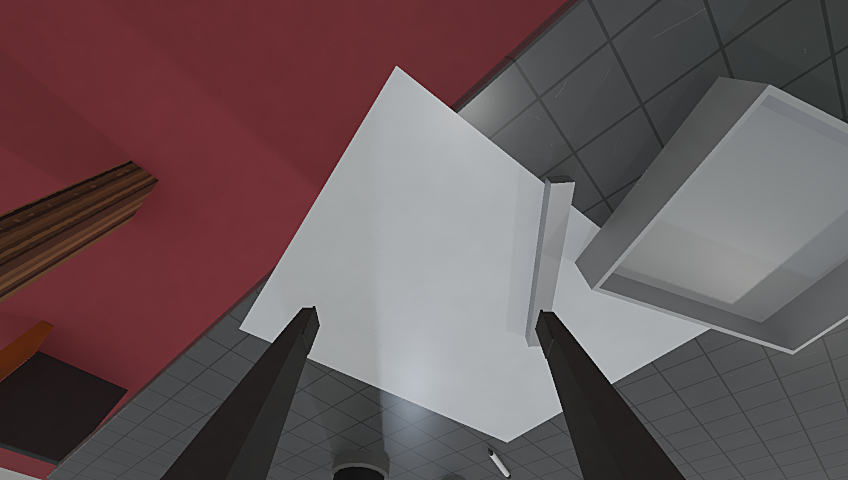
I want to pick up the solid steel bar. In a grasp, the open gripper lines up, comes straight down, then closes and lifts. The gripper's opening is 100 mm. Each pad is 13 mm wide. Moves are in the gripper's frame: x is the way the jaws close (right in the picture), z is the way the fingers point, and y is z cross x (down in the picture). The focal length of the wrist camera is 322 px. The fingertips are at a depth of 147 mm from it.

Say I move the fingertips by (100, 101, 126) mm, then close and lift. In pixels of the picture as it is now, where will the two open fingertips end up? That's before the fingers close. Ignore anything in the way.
(479, 295) and (585, 297)

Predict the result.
It's held firmly, and lifts cleanly.

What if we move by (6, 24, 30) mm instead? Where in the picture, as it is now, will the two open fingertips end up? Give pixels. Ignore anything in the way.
(350, 307) and (524, 310)

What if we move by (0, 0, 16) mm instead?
(327, 292) and (528, 295)
